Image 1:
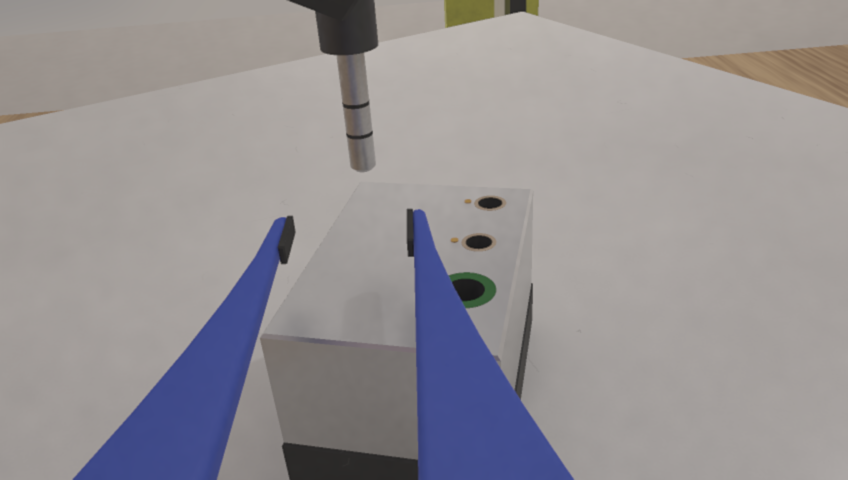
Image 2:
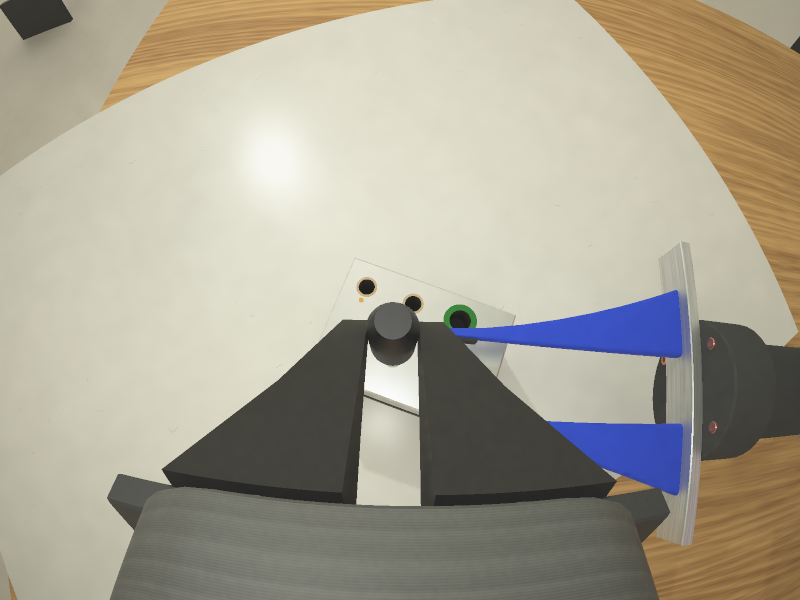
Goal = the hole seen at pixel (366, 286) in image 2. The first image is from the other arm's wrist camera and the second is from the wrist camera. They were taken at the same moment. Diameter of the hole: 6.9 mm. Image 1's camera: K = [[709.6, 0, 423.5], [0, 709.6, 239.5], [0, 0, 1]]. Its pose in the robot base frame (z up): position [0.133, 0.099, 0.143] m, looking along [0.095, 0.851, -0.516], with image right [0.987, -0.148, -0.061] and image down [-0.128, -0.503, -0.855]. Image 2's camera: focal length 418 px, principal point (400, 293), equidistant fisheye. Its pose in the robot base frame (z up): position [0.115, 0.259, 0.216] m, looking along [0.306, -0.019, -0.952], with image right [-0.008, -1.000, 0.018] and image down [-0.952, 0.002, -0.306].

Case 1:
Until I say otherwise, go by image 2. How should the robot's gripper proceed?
Move the gripped part 11.2 mm left and 33.9 mm up in the image. Then guide it straight in.
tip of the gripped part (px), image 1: (363, 168)
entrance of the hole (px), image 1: (490, 203)
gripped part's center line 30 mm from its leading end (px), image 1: (349, 46)
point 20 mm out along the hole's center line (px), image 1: (489, 136)
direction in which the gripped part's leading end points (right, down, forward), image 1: [0.06, 0.85, 0.52]
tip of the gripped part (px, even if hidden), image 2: (392, 359)
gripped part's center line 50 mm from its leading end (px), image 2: (392, 327)
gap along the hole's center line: 20.1 mm
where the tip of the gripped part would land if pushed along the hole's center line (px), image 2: (392, 366)
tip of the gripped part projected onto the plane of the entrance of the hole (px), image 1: (371, 238)

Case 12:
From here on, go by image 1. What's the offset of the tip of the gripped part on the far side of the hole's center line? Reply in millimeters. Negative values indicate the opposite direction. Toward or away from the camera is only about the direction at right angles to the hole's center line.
-15.2

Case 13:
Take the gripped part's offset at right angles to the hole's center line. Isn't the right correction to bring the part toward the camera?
No
